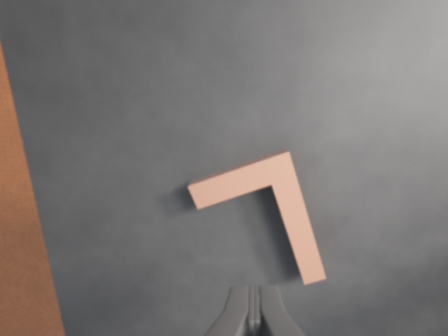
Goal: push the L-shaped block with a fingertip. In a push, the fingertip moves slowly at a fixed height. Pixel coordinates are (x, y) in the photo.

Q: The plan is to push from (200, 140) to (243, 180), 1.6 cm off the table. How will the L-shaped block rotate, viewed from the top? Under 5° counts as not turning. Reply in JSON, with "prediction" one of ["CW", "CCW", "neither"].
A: {"prediction": "neither"}
